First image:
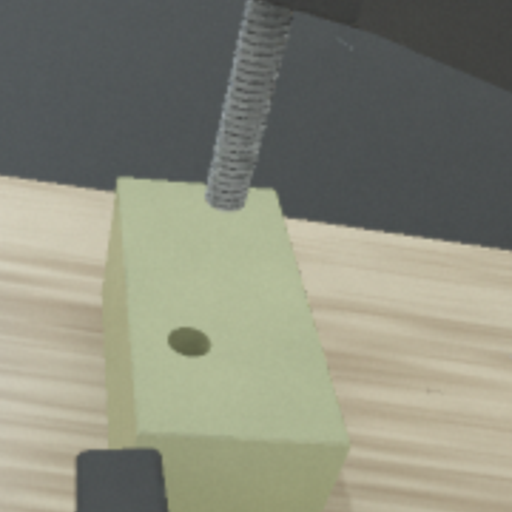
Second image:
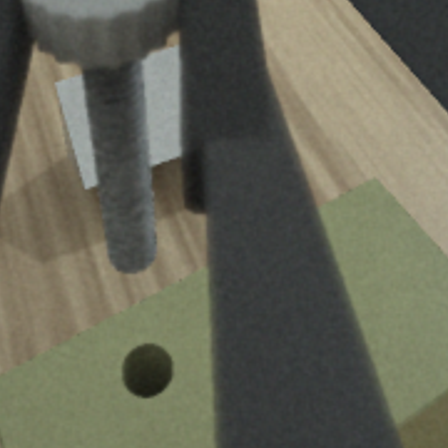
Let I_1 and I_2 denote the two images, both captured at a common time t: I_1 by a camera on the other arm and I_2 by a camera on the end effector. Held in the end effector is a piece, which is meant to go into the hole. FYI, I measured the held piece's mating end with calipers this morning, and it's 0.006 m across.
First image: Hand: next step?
It's lined up and straight, so guide it straight in.
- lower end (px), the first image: (224, 201)
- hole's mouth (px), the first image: (189, 342)
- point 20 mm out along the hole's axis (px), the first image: (213, 239)
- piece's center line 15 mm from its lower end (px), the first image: (247, 102)
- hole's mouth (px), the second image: (147, 370)
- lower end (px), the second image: (132, 252)
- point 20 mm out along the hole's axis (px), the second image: (137, 283)
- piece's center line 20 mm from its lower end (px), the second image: (119, 134)
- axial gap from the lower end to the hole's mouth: 26.7 mm
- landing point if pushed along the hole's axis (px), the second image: (146, 372)
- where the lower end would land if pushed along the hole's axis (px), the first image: (190, 343)
